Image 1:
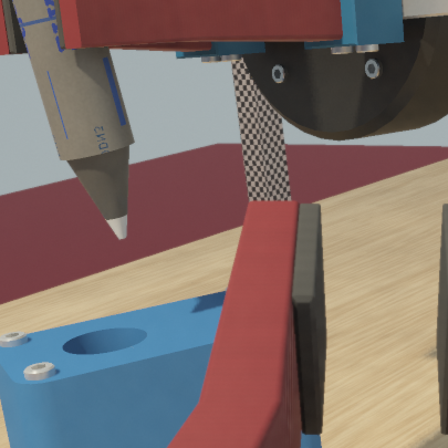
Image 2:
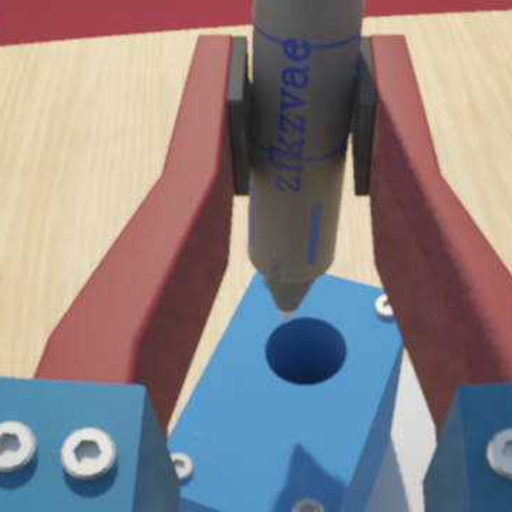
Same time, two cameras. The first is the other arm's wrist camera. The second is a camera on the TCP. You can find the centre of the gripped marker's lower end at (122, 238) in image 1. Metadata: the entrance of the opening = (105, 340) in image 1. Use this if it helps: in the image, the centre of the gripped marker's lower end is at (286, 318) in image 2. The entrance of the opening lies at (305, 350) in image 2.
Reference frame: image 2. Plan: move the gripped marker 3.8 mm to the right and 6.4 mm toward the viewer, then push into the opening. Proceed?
No. That move goes the wrong way. Swing the gripped marker's top 5° to the left and 5° toward the viewer, pivoting on its lower end. Move the gripped marker 3.8 mm to the right and 6.4 mm away from the viewer. Then push it straight in.
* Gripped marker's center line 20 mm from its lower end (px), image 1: (96, 148)
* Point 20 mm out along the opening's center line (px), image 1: (90, 253)
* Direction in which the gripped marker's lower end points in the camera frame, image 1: [0.20, 0.93, 0.30]
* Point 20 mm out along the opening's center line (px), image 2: (304, 299)
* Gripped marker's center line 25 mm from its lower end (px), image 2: (292, 229)
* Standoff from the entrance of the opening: 22.2 mm
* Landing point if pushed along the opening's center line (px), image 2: (290, 375)
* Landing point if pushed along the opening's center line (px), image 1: (138, 334)

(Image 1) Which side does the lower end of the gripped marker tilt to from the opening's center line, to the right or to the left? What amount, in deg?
7° right
